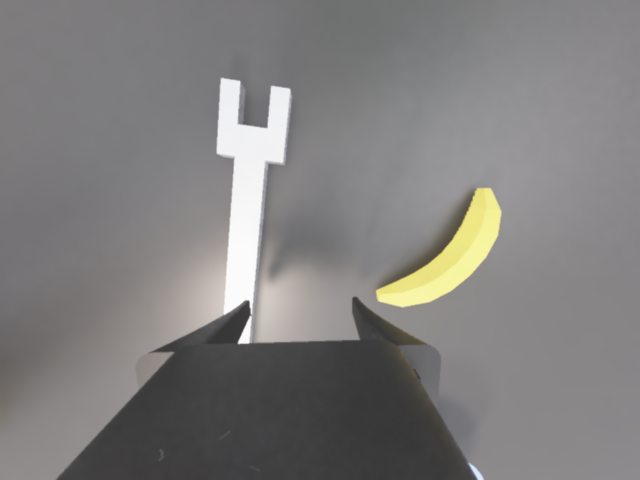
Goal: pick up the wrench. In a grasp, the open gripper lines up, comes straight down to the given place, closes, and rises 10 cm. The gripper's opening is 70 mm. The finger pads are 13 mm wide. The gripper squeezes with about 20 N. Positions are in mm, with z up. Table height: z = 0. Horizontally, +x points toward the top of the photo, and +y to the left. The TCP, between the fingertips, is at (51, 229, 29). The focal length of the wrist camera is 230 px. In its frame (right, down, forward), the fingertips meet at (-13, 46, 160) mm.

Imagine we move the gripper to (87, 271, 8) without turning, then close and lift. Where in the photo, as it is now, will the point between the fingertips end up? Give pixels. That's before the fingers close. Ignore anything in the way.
(245, 248)

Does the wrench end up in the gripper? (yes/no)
yes
